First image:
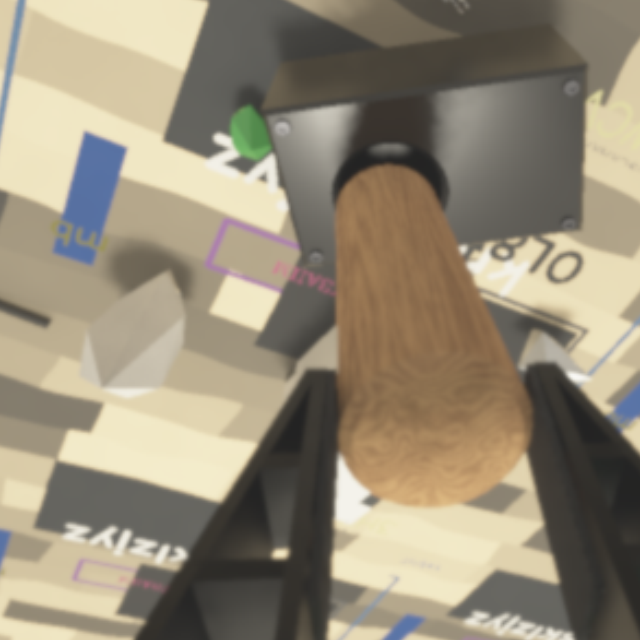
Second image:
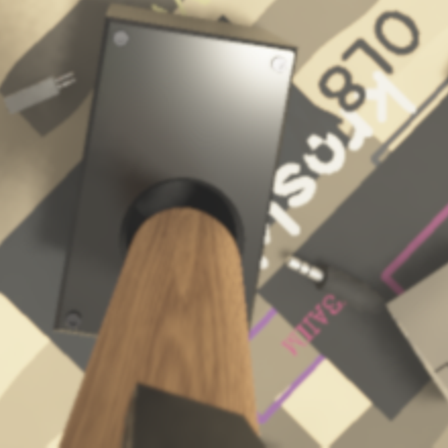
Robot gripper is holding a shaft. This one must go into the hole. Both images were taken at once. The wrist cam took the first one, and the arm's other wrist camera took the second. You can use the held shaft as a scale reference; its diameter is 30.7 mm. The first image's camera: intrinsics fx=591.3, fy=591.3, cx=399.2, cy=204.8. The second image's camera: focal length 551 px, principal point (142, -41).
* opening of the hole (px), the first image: (390, 194)
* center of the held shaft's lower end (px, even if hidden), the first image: (386, 211)
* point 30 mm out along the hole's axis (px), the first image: (393, 250)
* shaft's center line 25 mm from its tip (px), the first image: (394, 247)
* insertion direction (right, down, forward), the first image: [-0.04, -0.52, 0.85]
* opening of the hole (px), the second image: (182, 240)
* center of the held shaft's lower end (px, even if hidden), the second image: (184, 263)
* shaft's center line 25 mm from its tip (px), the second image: (178, 310)
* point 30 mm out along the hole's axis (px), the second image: (193, 304)
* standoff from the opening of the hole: 10 mm
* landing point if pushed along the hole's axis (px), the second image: (181, 244)
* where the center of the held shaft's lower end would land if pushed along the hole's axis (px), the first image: (386, 195)
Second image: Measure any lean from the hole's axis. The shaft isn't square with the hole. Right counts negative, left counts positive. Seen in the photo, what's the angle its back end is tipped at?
7°
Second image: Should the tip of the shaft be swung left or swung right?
It should be swung left.
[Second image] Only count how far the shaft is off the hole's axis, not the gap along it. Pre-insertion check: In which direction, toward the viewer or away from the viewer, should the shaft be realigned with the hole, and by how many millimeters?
Toward the viewer, 1 mm
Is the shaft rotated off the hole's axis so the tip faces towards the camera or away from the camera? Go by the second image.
away
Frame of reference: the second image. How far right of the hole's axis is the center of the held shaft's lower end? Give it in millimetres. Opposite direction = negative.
-1
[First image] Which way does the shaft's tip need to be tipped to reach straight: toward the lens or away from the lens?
Toward the lens, by 10°.
